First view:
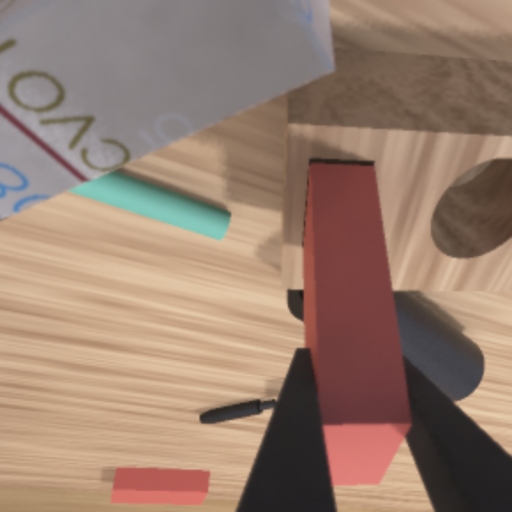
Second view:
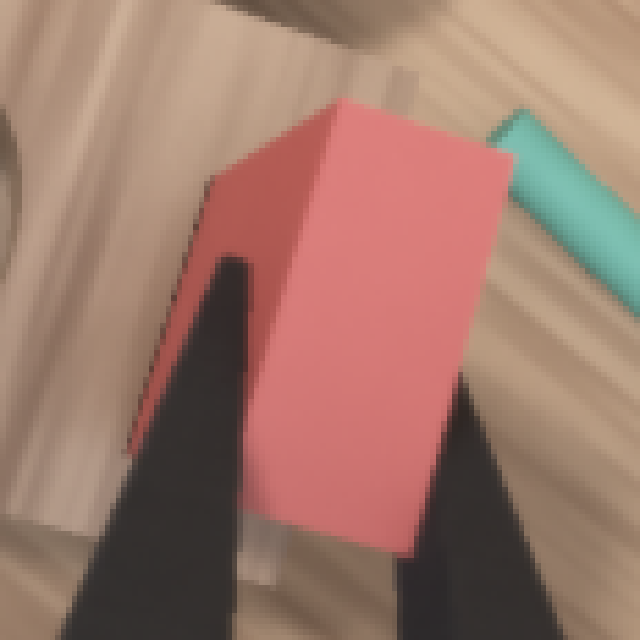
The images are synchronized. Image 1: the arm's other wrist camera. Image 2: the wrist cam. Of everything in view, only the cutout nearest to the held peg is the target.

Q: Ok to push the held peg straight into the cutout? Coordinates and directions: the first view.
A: Yes. It's lined up and straight, so guide it straight in.
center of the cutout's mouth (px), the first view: (335, 208)
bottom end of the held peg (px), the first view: (335, 212)
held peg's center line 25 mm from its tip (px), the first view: (340, 282)
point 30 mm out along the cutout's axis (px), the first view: (341, 292)
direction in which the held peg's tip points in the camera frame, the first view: [-0.07, -0.78, 0.62]
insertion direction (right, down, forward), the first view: [-0.08, -0.79, 0.61]
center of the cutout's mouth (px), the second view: (232, 331)
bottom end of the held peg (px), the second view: (234, 332)
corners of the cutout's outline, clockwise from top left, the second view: (209, 175), (335, 215), (255, 492), (123, 454)
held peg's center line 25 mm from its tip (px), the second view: (273, 329)
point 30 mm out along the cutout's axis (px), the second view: (278, 327)
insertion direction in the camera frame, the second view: [-0.24, 0.18, 0.95]
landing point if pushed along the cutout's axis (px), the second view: (232, 332)
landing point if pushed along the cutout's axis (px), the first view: (335, 207)

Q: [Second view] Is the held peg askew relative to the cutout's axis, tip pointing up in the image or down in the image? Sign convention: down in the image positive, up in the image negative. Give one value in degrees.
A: 0
